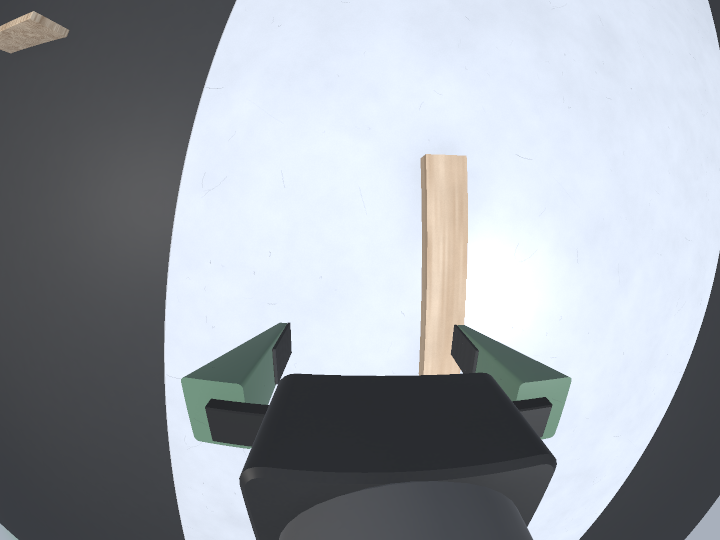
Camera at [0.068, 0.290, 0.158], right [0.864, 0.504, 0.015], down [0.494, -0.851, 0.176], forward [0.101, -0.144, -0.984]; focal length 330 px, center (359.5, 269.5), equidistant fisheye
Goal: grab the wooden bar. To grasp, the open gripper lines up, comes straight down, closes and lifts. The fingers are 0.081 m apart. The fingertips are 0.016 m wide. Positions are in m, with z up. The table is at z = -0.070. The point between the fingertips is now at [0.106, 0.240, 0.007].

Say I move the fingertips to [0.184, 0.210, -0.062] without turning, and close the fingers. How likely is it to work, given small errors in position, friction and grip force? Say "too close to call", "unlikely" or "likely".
likely

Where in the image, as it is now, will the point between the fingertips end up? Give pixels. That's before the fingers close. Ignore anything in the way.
[433, 383]
